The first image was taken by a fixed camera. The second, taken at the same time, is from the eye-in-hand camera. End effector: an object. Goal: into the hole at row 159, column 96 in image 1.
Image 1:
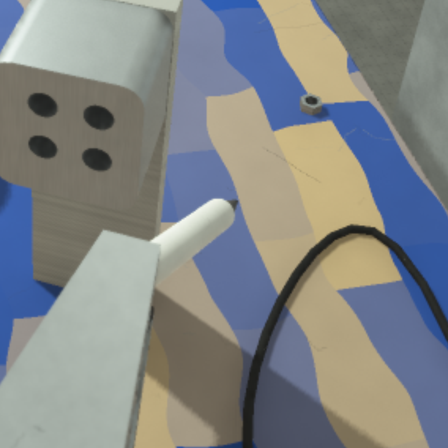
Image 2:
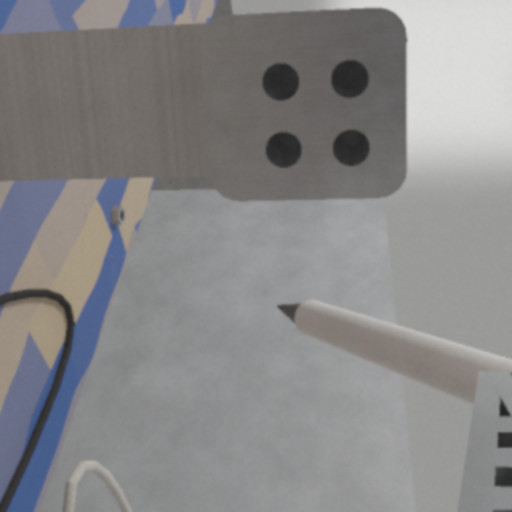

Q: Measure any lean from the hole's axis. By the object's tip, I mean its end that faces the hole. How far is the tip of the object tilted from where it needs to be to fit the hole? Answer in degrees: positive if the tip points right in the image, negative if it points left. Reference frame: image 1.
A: +15°
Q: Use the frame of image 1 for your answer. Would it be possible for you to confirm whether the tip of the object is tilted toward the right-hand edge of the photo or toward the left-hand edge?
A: It is tilted toward the right-hand edge.
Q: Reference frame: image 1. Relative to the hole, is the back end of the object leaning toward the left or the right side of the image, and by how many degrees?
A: Toward the left side, 15 degrees
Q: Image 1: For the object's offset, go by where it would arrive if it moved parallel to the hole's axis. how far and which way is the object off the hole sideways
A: 43 mm right
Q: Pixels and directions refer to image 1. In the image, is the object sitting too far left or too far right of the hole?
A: Right
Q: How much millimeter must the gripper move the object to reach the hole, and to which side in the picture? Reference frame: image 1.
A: 43 mm to the left
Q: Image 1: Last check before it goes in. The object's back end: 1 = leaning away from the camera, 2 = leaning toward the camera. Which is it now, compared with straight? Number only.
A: 2
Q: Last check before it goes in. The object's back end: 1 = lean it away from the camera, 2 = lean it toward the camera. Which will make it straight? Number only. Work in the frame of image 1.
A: 1
